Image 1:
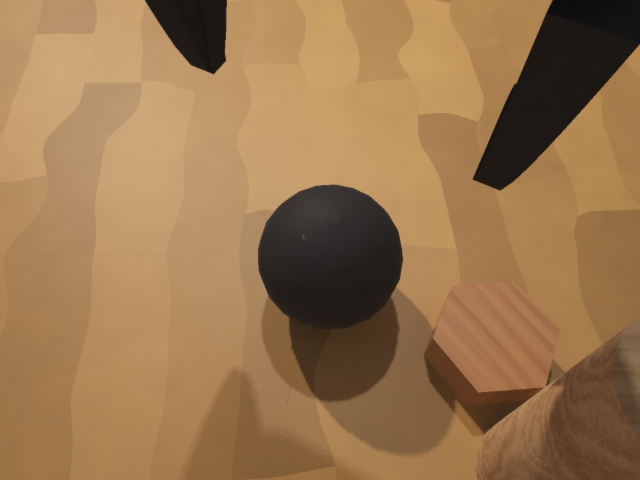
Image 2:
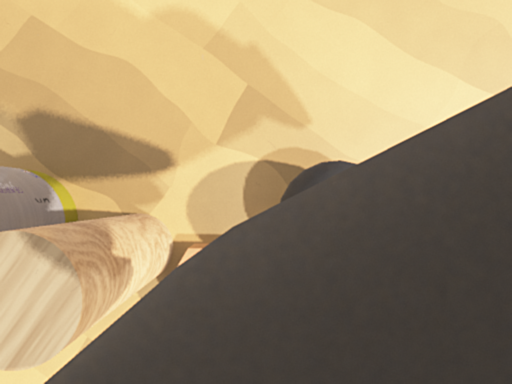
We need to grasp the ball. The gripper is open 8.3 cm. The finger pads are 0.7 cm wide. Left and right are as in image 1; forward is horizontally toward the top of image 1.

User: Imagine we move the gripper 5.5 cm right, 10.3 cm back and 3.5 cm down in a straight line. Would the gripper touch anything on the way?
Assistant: Yes
